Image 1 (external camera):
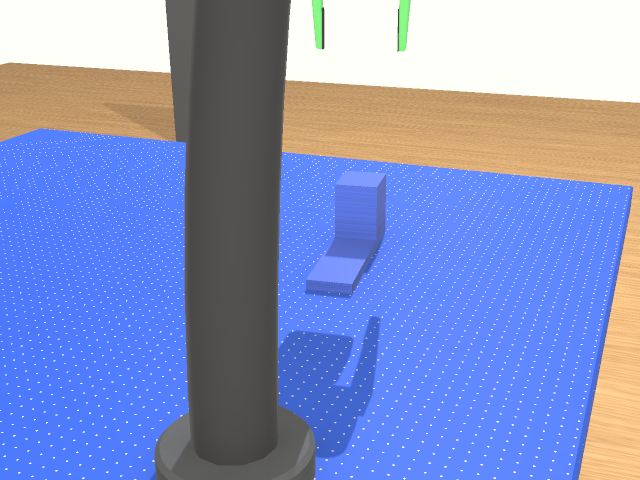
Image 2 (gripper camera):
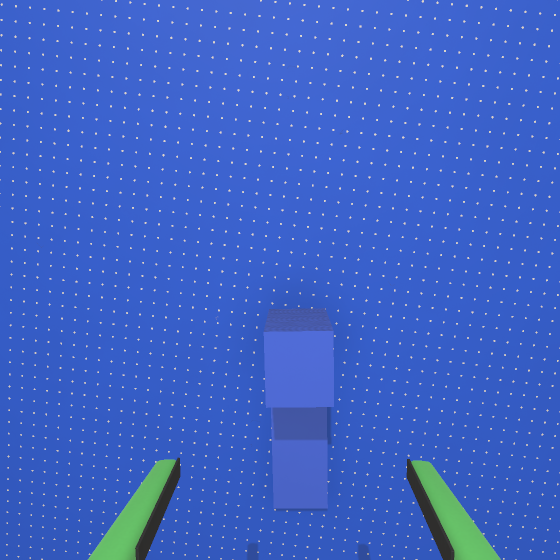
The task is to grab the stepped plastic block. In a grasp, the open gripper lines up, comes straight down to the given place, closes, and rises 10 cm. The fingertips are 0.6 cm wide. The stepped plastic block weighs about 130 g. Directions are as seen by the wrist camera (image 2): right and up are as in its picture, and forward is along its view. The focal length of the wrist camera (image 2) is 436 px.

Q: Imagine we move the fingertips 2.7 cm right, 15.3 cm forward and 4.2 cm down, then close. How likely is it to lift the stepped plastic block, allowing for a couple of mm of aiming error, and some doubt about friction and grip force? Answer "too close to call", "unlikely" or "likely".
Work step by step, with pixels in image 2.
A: Open fingertips: (274, 430) and (380, 430)
Their height above the table: 3.4 cm
Way in: clear.
Between the pads: nothing. They close 2.5 cm short of it.
Answer: unlikely

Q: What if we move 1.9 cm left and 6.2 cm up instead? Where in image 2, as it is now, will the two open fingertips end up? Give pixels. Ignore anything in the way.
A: (118, 266) and (344, 264)

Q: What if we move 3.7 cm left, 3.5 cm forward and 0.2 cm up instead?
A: (105, 423) and (283, 423)

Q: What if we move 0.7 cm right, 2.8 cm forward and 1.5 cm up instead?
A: (216, 395) and (404, 395)

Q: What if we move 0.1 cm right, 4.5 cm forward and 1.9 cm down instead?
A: (207, 465) and (377, 466)

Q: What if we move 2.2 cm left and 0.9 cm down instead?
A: (108, 495) and (333, 496)

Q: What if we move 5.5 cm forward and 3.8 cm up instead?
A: (209, 325) and (369, 324)

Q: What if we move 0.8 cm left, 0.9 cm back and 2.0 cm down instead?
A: (144, 549) and (387, 552)

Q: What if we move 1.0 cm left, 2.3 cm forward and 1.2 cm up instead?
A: (167, 406) and (360, 406)
